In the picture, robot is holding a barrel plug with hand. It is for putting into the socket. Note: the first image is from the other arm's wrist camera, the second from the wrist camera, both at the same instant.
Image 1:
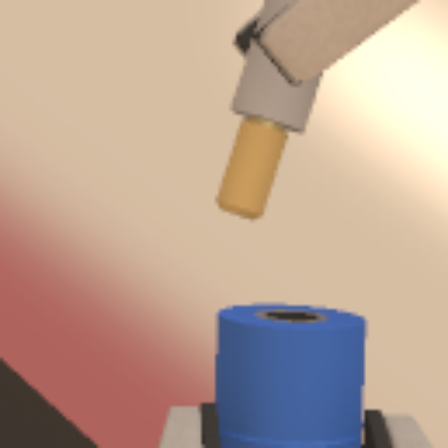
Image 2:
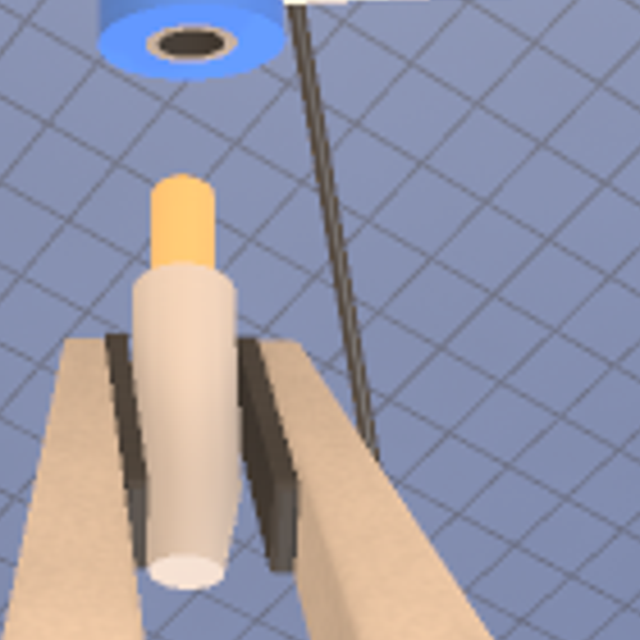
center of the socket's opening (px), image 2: [191, 43]
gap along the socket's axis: 11.1 mm
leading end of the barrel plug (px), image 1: [237, 215]
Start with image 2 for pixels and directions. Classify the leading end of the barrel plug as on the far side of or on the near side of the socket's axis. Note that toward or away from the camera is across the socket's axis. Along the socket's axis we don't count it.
far side
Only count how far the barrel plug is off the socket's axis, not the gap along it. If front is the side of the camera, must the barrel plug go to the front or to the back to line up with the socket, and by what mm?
To the front, 6.4 mm.
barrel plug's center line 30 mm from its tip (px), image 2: [185, 499]
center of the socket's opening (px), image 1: [291, 316]
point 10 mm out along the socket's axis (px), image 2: [195, 149]
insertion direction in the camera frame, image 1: [-0.04, 1.00, 0.01]
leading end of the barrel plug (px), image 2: [182, 187]
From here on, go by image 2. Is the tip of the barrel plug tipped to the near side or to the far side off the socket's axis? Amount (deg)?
far side, 17 deg
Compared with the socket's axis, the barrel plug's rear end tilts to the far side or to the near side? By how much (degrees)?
near side, 17 deg
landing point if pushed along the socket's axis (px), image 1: [233, 314]
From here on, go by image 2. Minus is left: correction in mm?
1.2 mm
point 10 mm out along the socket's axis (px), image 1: [294, 227]
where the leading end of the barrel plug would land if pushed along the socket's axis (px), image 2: [178, 72]
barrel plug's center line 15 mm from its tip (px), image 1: [277, 87]
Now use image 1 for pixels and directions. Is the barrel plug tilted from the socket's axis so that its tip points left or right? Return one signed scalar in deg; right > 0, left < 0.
-15
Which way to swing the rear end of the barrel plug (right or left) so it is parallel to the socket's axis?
left
